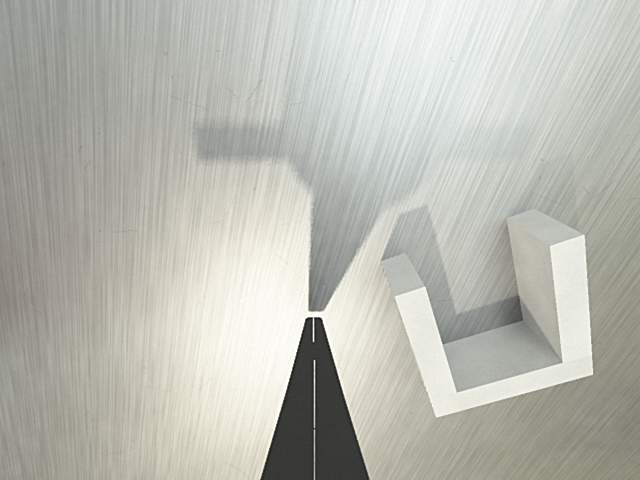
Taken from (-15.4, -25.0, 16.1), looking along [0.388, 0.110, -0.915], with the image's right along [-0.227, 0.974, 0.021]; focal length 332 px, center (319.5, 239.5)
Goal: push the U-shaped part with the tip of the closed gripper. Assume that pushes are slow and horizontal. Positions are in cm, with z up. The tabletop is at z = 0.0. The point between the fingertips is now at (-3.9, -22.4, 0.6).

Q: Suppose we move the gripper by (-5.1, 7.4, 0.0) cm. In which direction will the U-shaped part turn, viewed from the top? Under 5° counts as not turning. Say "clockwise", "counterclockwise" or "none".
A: clockwise

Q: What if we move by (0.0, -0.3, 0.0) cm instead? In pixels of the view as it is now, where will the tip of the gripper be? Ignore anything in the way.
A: (308, 320)

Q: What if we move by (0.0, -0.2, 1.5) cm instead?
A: (310, 337)

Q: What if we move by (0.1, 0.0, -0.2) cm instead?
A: (312, 319)
